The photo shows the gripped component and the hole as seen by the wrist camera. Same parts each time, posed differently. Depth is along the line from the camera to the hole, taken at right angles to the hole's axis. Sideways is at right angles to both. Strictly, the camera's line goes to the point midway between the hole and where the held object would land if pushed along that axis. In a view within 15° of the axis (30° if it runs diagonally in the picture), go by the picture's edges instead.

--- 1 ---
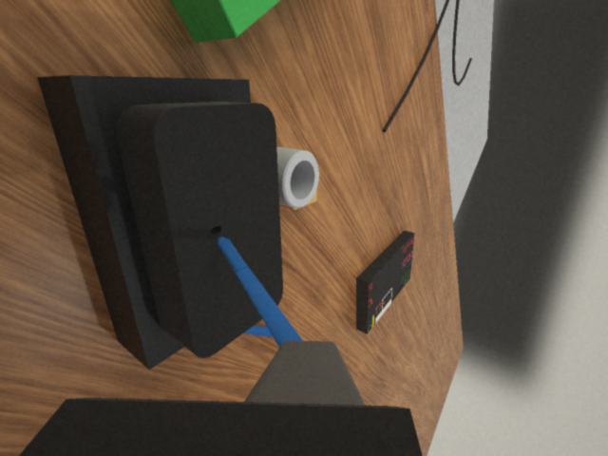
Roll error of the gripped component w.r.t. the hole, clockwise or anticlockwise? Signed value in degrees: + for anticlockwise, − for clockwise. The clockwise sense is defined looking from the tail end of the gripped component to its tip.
5
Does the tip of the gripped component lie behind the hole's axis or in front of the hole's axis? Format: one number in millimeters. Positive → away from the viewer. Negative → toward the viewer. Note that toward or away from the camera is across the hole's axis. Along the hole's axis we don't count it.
1.9
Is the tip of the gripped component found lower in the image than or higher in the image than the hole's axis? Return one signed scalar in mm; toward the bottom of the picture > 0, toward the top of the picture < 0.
2.2
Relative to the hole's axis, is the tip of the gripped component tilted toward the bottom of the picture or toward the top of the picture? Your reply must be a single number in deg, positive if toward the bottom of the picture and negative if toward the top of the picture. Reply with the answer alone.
-25
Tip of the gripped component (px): [221, 238]
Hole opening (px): [216, 230]
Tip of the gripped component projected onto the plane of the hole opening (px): [217, 237]

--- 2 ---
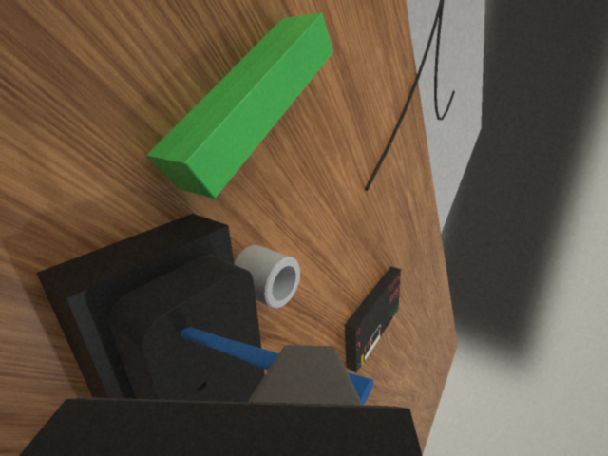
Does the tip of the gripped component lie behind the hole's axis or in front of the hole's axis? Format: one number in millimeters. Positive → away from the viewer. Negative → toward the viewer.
-31.3
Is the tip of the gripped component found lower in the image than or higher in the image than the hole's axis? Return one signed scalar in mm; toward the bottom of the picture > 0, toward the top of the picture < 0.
-12.4
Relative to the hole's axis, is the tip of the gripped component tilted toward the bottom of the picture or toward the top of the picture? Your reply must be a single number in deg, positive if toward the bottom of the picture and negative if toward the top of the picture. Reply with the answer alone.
8
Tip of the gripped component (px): [183, 331]
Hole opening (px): [202, 387]
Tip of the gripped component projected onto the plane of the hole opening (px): [182, 330]

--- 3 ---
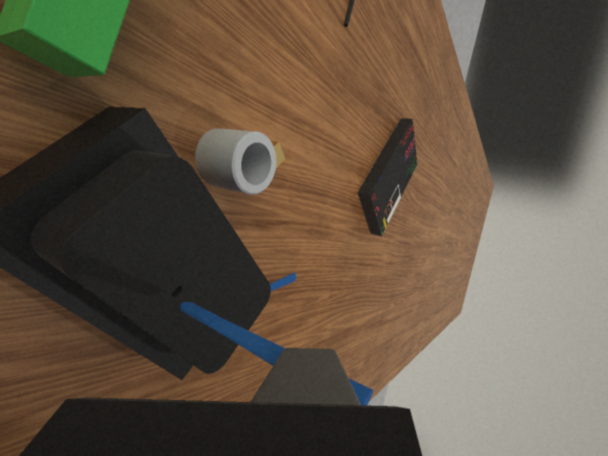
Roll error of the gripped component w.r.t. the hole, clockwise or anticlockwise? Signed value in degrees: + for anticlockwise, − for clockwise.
-25
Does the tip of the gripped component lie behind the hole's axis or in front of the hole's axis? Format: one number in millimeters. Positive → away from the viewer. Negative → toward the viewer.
-2.3
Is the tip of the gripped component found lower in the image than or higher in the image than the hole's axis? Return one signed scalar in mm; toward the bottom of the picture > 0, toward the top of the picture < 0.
3.2
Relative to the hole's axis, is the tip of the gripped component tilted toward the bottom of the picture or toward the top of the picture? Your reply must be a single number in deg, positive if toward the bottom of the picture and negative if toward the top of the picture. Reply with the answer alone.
1
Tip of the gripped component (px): [182, 304]
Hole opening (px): [177, 291]
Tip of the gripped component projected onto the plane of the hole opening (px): [168, 296]

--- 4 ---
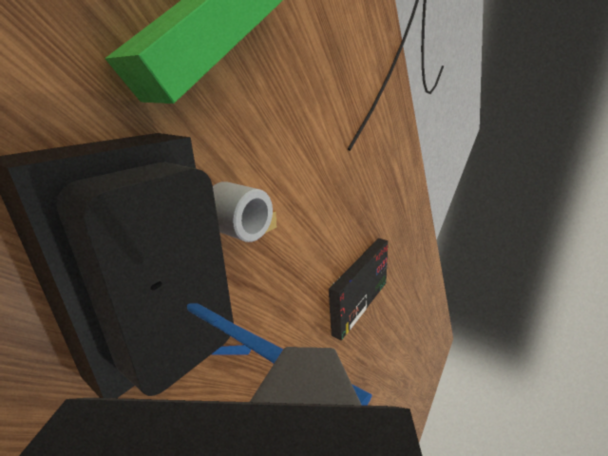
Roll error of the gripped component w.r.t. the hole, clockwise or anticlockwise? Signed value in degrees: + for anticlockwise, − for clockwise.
-15
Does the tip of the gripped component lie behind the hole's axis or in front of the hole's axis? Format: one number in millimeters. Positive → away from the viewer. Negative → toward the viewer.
-0.1
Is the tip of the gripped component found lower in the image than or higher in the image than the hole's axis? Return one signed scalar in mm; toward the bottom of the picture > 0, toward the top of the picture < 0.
0.0
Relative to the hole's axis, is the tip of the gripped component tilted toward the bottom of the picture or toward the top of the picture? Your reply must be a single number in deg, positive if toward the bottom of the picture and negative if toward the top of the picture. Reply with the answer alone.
0
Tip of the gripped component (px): [189, 305]
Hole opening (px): [156, 285]
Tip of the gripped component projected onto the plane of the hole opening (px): [156, 285]
